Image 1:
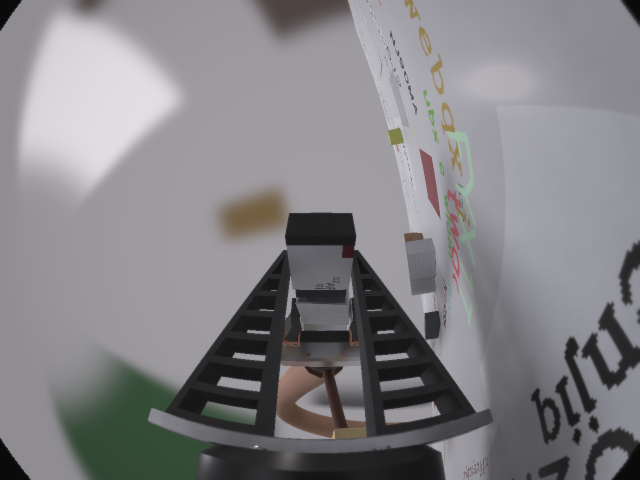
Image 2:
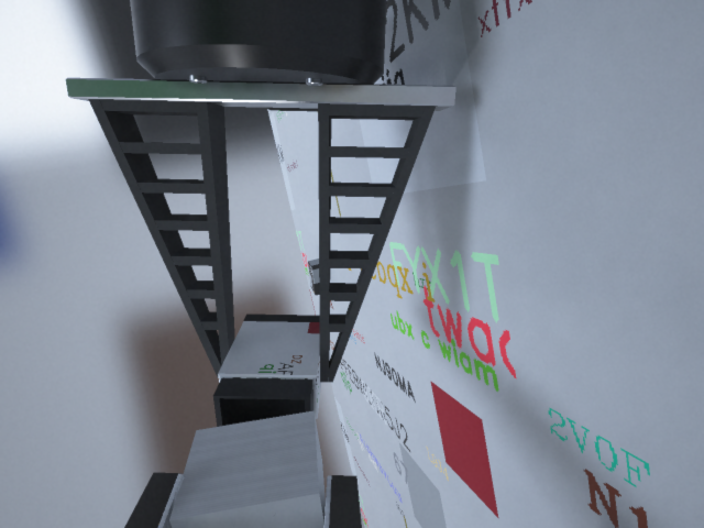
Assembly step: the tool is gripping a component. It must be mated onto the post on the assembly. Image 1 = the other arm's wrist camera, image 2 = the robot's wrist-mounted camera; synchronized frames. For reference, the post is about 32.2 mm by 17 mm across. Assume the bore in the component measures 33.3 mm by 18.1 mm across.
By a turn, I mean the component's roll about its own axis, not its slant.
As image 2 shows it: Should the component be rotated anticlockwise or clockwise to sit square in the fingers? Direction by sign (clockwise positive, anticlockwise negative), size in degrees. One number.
7

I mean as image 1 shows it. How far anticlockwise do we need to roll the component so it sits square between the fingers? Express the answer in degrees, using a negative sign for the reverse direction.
7

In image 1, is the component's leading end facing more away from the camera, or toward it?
Toward

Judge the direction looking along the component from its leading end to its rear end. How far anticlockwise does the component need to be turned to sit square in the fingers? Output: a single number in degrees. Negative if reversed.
7
